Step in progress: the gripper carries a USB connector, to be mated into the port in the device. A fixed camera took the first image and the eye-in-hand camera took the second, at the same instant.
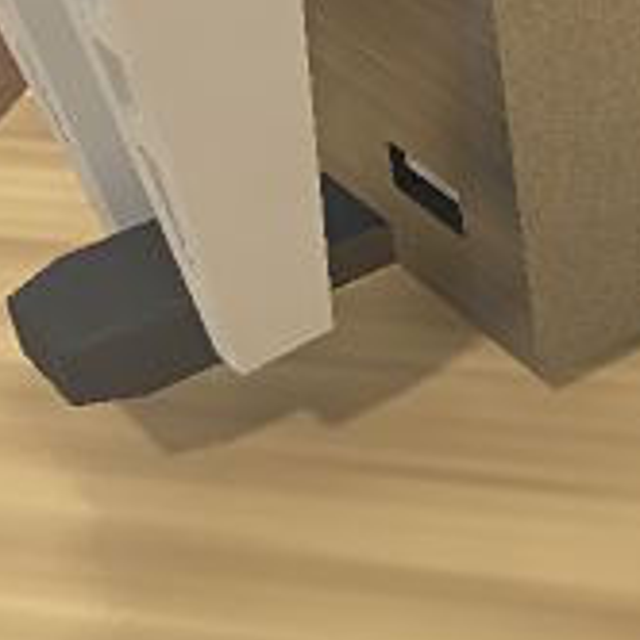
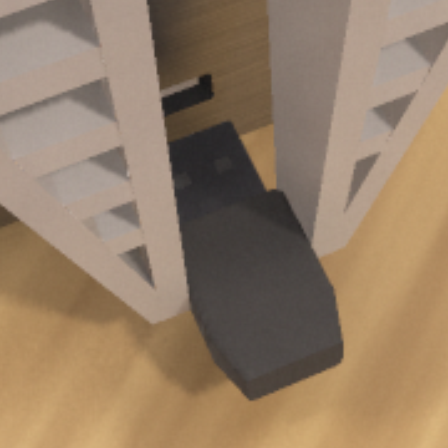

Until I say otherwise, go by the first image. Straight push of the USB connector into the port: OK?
Yes. It's lined up and straight, so guide it straight in.
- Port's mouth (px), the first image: (425, 189)
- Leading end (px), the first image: (361, 216)
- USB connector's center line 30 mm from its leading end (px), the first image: (64, 341)
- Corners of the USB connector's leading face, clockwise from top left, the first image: (325, 170), (391, 221), (398, 263), (333, 211)
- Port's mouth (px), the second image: (164, 103)
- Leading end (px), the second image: (186, 146)
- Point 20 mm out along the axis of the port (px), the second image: (227, 232)
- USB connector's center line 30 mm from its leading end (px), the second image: (287, 354)
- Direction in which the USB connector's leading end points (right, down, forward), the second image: [-0.40, -0.83, 0.40]
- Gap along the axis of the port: 7 mm
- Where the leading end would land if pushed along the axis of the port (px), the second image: (165, 103)
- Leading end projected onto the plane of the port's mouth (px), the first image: (426, 189)

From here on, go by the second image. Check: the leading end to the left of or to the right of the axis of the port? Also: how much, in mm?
0 mm
